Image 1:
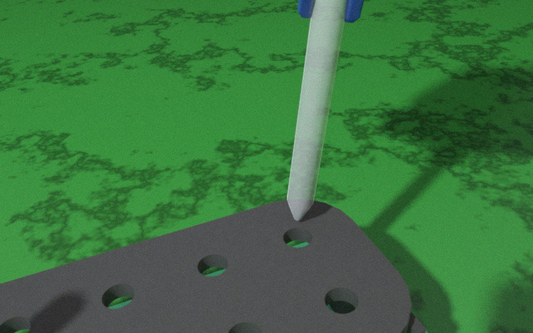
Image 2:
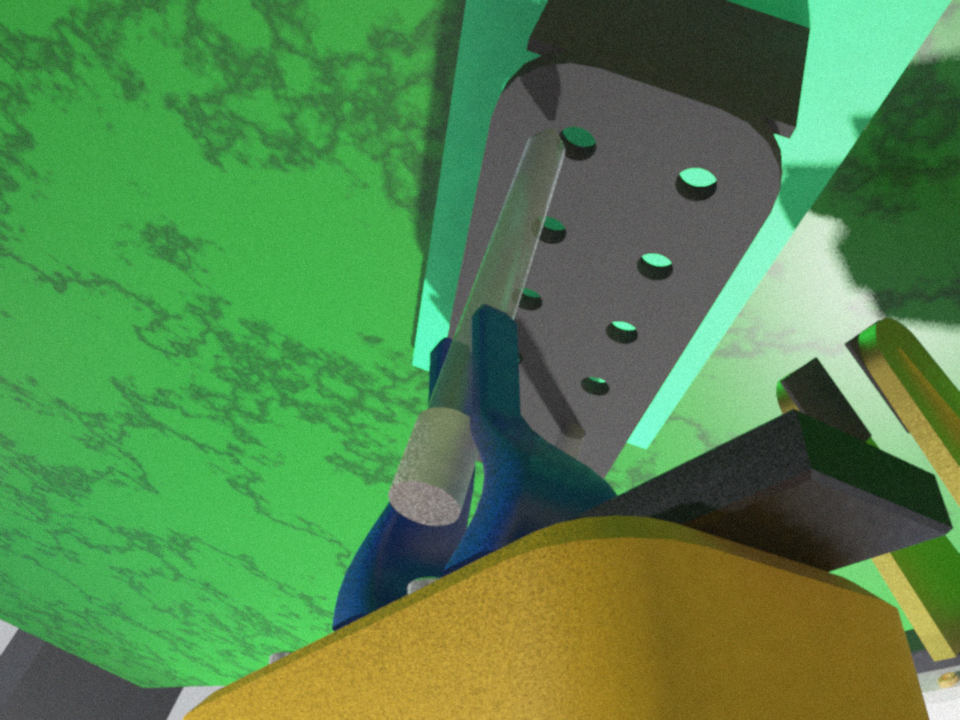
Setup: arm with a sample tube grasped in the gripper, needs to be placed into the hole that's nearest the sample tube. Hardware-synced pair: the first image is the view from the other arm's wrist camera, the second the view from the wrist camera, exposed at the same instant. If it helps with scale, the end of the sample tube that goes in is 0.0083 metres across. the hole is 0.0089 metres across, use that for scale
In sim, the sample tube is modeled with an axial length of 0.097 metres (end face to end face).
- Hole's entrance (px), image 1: [297, 237]
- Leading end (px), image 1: [297, 218]
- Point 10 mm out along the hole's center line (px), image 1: [296, 212]
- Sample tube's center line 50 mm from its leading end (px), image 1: [319, 70]
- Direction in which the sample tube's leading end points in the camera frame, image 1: [-0.08, 0.83, 0.56]
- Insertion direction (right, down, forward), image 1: [0.06, 0.83, 0.56]
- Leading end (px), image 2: [551, 131]
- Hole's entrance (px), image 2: [576, 144]
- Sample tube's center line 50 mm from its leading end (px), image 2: [500, 280]
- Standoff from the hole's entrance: 2.2 mm
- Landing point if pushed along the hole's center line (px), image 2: [554, 125]
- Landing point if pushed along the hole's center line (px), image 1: [297, 223]

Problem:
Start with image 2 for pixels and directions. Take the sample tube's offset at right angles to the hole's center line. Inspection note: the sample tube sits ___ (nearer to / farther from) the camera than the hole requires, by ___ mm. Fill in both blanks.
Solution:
Nearer to, 2.2 mm

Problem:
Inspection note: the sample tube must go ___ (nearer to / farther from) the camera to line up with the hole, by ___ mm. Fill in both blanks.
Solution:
Farther from, 2.2 mm

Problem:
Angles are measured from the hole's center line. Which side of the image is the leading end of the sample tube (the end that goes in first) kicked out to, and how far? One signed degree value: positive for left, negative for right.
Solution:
2°

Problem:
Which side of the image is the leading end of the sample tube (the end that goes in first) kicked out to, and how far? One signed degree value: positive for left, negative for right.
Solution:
2°

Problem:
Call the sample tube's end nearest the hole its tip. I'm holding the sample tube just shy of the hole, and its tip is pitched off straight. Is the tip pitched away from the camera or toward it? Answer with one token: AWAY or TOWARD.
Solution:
AWAY

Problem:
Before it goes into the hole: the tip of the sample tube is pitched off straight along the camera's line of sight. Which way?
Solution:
Away from the lens

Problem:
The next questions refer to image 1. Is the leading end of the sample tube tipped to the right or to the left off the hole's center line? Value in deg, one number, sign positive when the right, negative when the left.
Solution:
-8
